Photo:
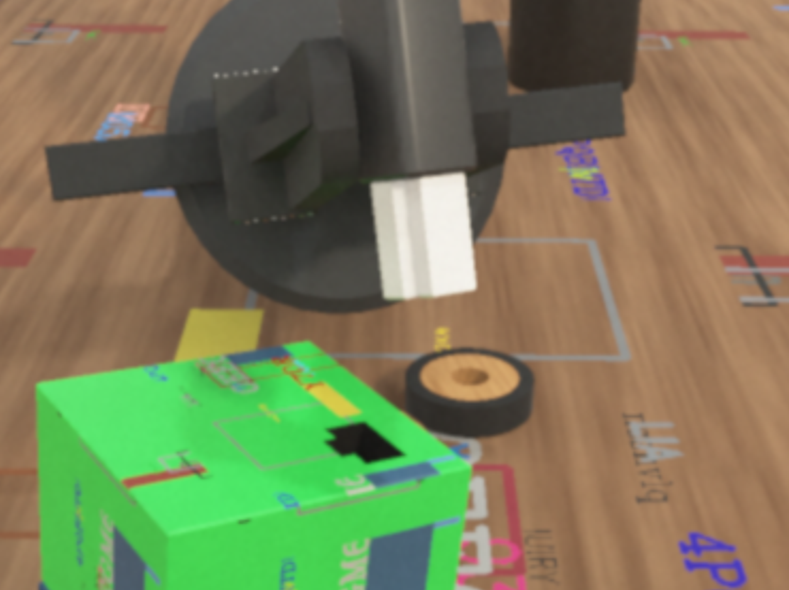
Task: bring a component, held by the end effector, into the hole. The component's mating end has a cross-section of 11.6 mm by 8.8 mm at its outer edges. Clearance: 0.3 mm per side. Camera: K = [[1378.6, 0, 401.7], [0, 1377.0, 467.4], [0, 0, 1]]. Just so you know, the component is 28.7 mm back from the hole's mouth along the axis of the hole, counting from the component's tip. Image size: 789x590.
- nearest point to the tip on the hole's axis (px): (383,258)
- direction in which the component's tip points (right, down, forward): [0.11, 0.97, 0.20]
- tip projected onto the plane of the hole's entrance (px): (407,484)
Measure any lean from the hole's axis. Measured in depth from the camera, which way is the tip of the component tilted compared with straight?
Toward the camera
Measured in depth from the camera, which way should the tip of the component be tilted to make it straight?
Away from the camera
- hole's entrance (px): (365,442)
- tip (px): (430,293)
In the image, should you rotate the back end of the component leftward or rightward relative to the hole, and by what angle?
Rightward, 13°
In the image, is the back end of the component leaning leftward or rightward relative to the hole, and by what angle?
Leftward, 13°
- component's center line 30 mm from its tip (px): (404,57)
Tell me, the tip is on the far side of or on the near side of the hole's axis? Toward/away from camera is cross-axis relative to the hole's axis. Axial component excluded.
near side
